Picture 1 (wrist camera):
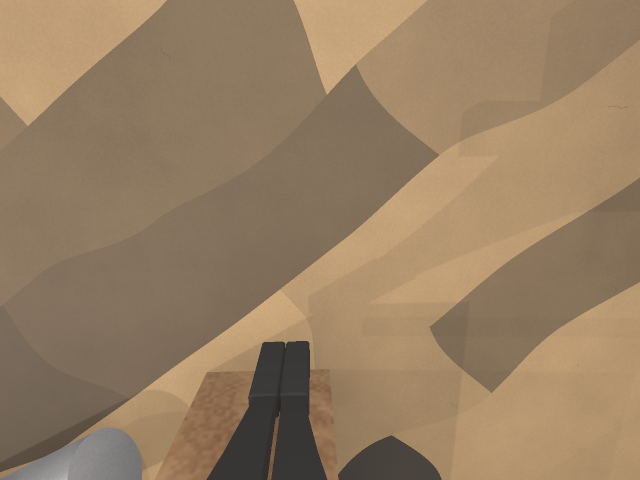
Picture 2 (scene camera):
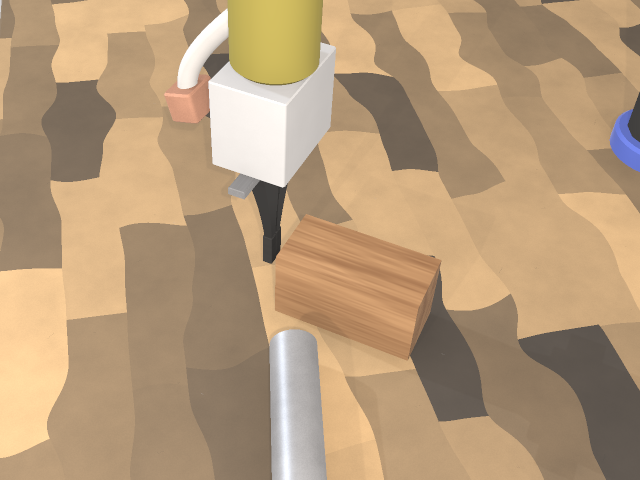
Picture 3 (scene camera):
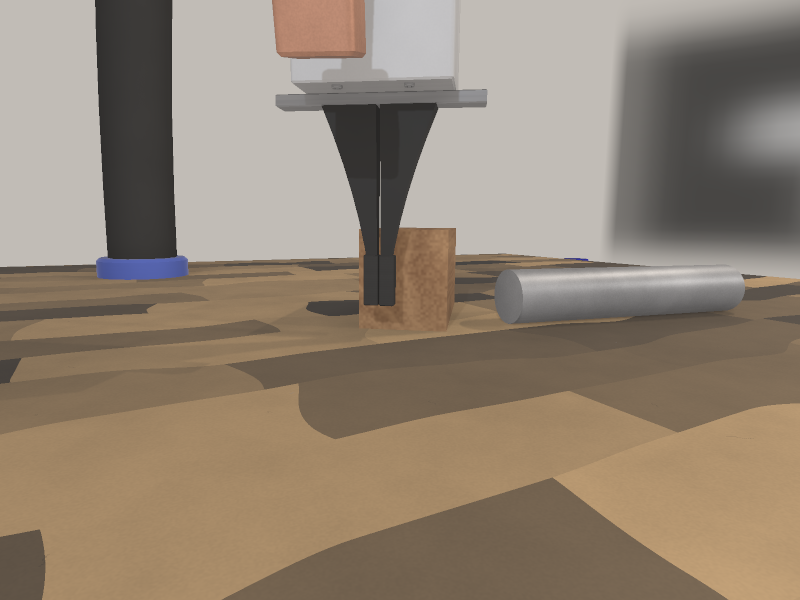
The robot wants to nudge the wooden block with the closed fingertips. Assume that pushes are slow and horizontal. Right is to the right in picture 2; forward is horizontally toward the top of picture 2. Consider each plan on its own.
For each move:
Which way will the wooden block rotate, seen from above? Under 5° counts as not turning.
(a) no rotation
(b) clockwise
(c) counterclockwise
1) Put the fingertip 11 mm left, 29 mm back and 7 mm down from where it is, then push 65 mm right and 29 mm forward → b
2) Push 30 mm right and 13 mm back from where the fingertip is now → a
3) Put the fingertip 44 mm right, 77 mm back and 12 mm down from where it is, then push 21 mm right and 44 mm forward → a
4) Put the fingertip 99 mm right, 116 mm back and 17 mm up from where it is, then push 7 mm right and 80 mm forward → c
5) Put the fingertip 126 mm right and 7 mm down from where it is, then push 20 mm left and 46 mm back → b
